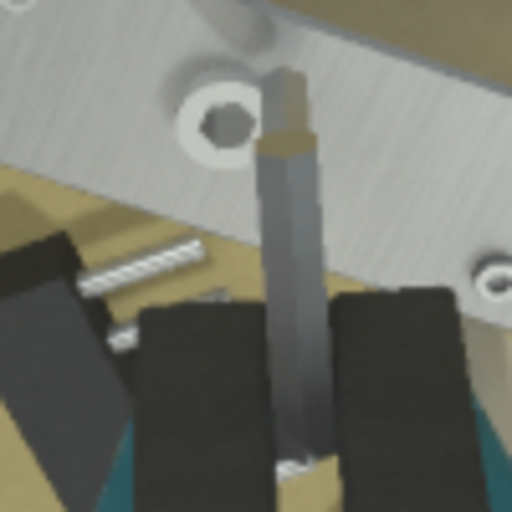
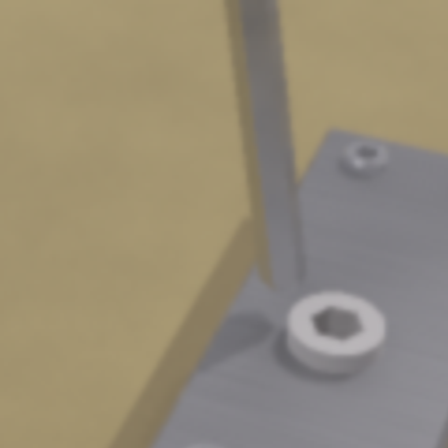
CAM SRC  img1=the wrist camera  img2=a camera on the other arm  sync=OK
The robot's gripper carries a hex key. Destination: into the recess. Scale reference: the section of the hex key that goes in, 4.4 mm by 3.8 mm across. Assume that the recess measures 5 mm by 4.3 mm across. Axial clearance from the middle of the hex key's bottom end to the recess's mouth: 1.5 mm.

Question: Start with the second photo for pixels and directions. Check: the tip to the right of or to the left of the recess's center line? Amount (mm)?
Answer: 5 mm left
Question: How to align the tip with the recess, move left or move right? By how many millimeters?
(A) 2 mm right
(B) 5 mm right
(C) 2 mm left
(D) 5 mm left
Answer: B
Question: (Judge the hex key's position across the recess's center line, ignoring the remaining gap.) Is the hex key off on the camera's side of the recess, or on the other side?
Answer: the other side
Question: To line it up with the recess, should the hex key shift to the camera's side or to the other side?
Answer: the camera's side
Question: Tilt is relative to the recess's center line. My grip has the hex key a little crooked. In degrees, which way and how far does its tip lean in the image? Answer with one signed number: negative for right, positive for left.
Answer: -8.7°
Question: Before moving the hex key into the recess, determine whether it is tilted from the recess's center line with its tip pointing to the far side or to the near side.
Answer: Far side
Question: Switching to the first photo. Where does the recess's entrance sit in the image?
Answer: (227, 126)
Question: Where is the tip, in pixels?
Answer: (283, 88)
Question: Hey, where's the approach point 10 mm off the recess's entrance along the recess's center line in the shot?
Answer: (230, 193)
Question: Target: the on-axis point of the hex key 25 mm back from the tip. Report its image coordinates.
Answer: (291, 221)
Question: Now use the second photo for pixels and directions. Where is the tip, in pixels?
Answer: (283, 278)
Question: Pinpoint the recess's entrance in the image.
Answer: (337, 323)
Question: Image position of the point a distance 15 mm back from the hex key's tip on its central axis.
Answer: (268, 146)
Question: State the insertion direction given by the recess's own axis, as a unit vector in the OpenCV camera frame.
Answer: [0.02, 0.82, 0.57]
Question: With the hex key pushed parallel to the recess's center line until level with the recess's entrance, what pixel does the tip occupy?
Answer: (282, 290)
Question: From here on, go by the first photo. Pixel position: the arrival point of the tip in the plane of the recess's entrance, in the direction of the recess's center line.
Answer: (283, 78)
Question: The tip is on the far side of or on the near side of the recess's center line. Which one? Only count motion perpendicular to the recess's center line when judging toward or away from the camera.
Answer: Near side
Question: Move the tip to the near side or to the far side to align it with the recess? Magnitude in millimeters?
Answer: 4 mm to the far side
